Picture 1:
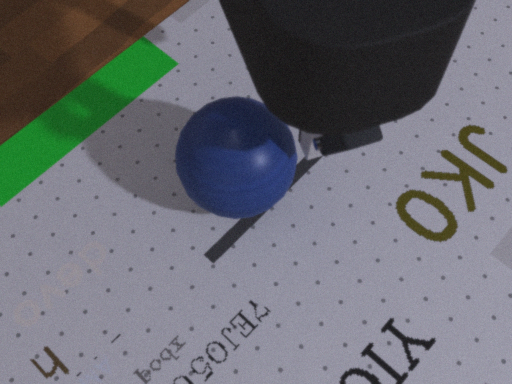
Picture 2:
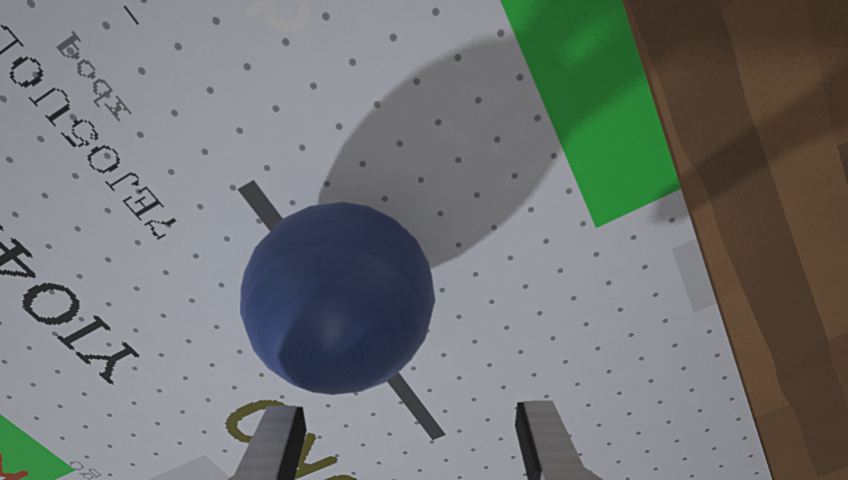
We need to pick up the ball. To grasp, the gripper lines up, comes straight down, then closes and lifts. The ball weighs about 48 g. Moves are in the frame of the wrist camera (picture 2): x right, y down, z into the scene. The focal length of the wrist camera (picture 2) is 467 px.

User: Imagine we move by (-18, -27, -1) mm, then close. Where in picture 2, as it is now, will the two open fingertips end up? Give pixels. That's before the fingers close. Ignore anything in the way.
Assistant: (239, 322) and (451, 318)

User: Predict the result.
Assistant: It's held firmly, and lifts cleanly.

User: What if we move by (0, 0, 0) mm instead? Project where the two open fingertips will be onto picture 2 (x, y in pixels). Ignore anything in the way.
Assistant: (305, 417) and (515, 412)
